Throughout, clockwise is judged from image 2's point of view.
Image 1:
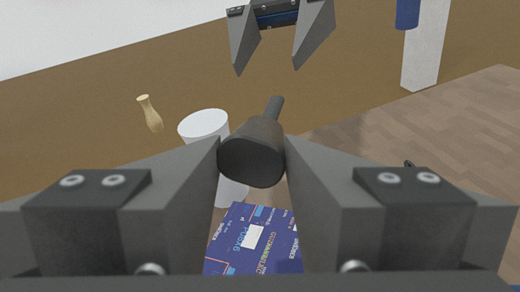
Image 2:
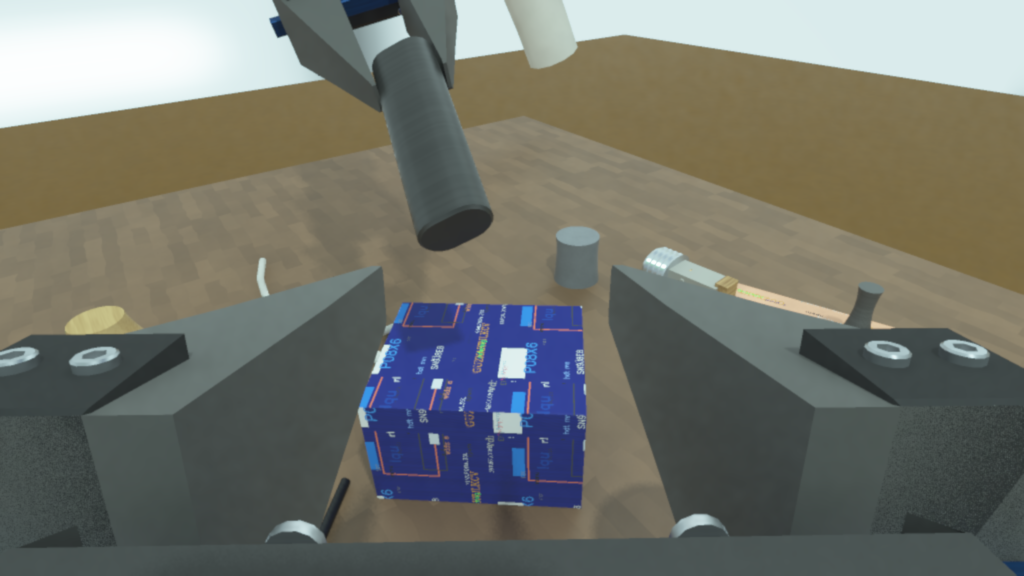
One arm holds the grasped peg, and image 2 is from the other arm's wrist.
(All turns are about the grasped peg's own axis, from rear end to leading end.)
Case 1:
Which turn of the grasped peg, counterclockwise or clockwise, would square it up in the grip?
clockwise
